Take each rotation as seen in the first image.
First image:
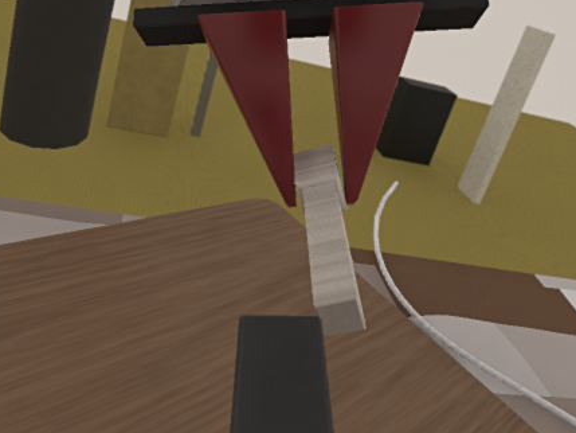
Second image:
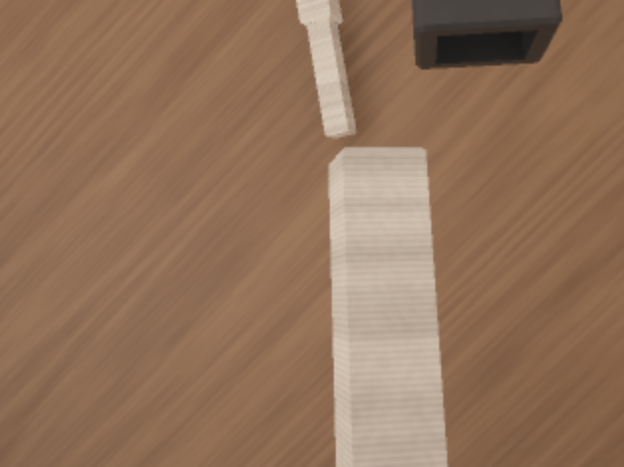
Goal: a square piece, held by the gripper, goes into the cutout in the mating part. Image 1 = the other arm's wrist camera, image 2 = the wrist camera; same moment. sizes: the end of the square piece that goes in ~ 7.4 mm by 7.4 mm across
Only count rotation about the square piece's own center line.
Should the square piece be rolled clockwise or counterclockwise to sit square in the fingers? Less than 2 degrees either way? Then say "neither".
Clockwise

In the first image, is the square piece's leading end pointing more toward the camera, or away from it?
Toward

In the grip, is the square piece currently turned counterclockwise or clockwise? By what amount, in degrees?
12 degrees counterclockwise
